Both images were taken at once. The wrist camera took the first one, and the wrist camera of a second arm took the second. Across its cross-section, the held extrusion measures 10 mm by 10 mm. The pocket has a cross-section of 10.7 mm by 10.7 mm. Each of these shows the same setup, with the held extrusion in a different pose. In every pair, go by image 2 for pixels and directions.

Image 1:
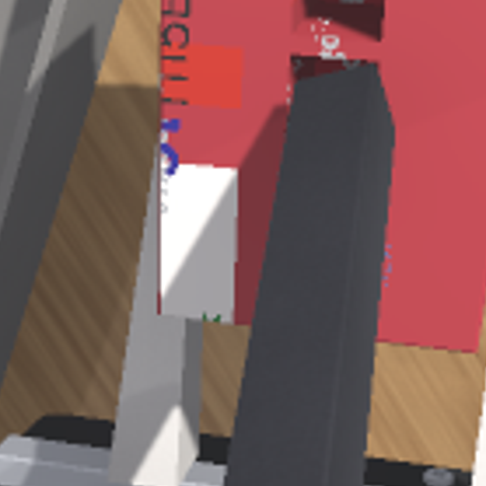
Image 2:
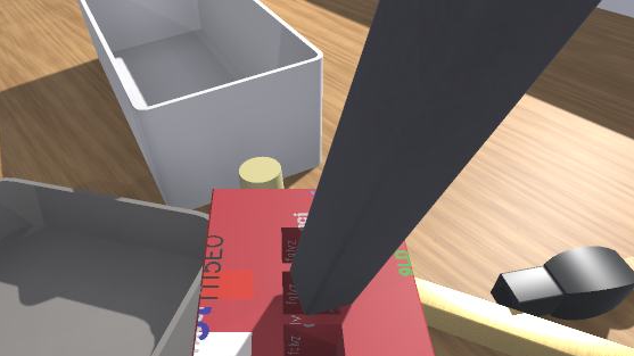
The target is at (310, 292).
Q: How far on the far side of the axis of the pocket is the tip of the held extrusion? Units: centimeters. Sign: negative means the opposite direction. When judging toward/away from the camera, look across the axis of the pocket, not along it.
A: 0.0

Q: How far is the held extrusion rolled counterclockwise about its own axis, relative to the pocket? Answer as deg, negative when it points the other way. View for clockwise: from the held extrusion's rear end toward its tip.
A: 17.5

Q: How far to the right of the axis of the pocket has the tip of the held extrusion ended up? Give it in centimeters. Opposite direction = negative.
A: 0.2

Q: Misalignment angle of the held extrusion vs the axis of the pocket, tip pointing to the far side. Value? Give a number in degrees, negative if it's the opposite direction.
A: 17.7
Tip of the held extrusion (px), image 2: (321, 285)

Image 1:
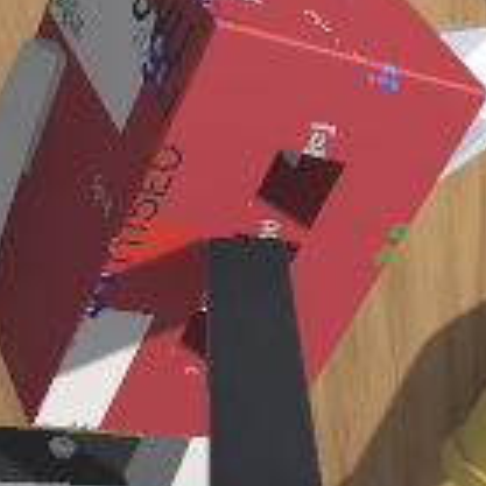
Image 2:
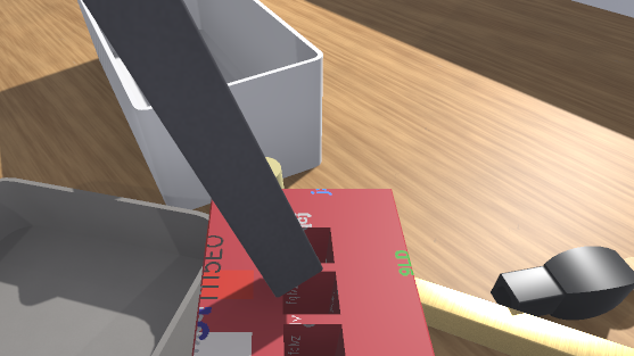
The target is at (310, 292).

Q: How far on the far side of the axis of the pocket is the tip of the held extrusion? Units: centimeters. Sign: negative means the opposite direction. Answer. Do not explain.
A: 0.2

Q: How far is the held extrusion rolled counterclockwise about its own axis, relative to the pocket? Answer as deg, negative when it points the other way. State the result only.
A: 21.0

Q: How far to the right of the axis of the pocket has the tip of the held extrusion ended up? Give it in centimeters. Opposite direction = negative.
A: -0.4

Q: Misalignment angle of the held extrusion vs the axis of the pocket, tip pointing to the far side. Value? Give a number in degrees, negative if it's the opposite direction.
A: -6.3
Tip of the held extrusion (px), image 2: (291, 270)

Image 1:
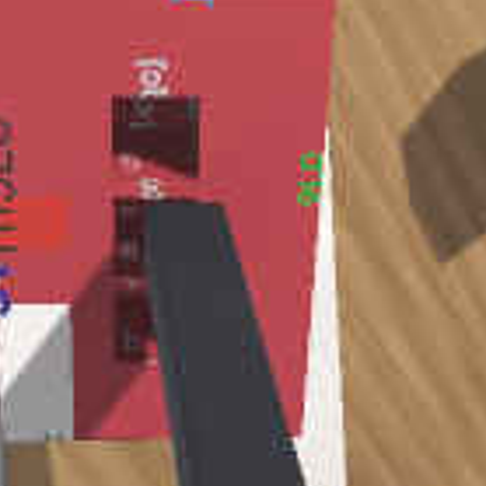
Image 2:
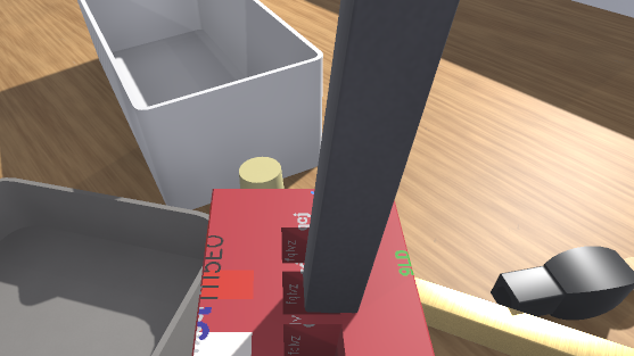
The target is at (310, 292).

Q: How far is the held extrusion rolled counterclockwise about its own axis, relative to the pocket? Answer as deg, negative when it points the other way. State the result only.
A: 0.0

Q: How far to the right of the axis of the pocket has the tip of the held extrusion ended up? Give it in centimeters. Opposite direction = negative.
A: 0.4

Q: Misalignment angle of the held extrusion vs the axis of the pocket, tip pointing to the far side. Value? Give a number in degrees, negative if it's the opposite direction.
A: 0.6
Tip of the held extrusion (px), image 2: (329, 291)

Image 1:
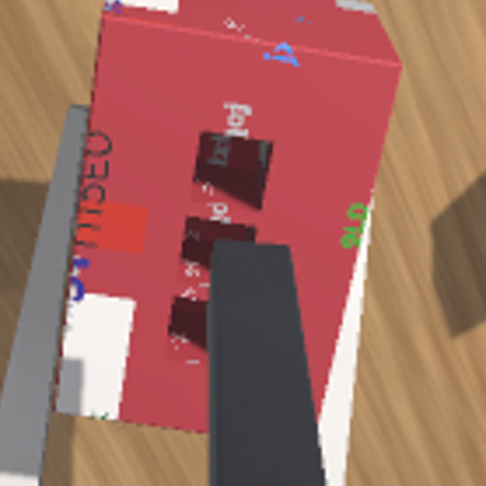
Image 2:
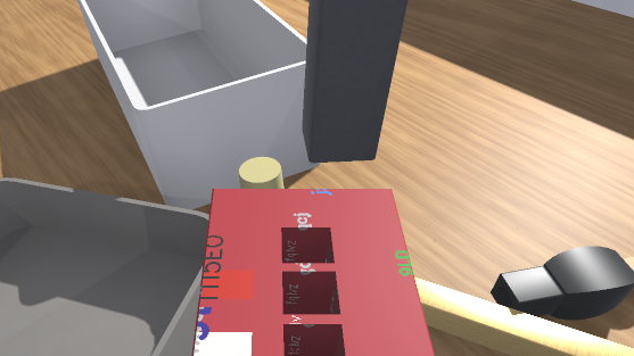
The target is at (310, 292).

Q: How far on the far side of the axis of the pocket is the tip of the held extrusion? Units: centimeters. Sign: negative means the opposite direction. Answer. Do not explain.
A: 0.8

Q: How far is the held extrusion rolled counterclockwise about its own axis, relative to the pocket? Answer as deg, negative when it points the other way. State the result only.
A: 4.2

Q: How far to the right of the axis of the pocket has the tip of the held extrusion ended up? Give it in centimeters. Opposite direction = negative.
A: 0.1

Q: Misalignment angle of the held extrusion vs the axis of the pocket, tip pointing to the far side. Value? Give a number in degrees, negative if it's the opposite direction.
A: -0.4
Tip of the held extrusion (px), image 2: (337, 142)
